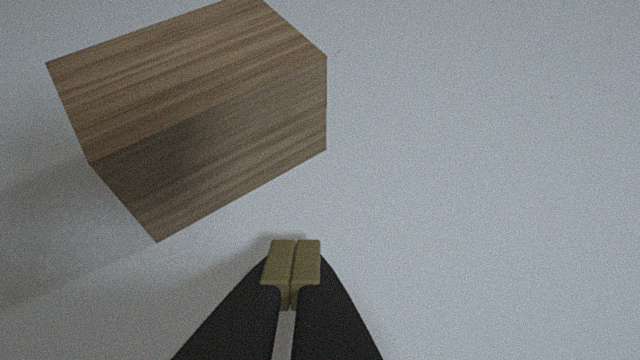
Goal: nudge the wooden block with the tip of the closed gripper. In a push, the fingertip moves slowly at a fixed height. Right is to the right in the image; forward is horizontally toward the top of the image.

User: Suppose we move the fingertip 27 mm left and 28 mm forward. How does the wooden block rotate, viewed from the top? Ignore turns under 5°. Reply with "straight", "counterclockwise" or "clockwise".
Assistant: clockwise

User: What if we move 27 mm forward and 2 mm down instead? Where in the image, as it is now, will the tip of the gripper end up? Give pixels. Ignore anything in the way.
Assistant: (299, 179)
